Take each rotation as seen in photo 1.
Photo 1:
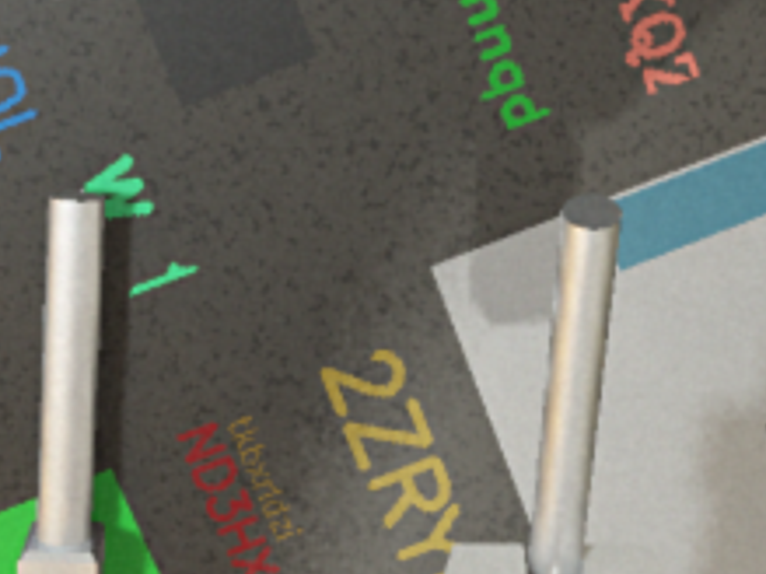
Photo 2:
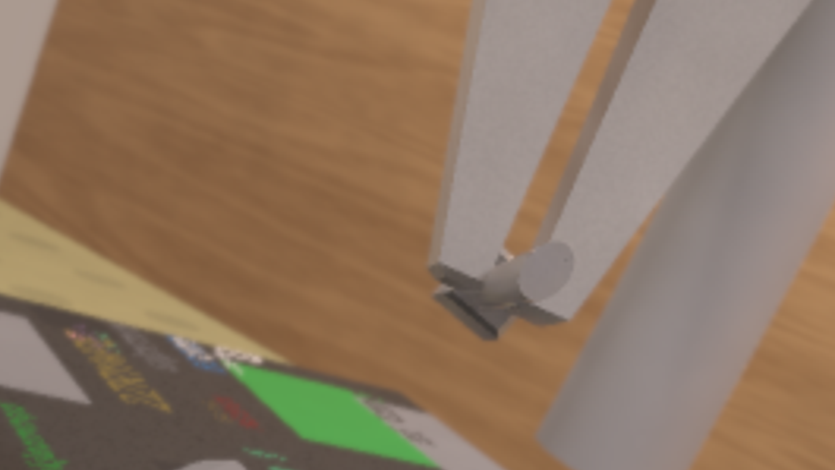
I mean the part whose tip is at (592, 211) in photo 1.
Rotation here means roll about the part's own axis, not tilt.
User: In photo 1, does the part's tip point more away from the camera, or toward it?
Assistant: toward
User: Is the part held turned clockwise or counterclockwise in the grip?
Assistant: clockwise
